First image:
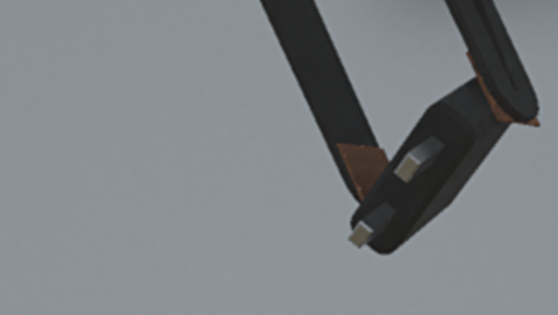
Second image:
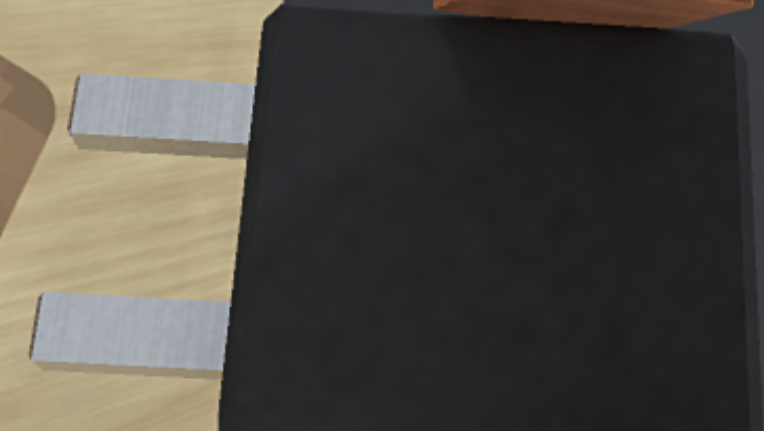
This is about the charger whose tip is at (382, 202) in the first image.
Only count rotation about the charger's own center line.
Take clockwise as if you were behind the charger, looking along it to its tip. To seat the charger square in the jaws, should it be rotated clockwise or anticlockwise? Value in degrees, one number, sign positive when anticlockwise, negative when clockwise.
19
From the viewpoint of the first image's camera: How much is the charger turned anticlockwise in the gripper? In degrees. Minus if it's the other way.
19
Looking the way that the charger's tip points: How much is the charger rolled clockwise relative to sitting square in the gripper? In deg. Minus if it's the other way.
19
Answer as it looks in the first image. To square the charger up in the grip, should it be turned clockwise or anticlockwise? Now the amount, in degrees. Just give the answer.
clockwise, 19 deg
